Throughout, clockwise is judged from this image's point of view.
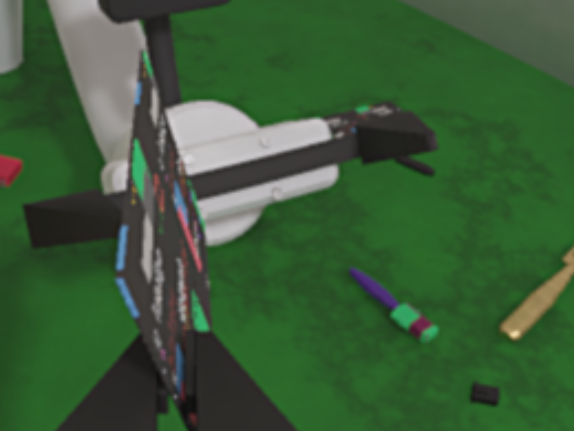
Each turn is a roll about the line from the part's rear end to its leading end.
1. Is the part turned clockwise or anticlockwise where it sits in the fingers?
Anticlockwise
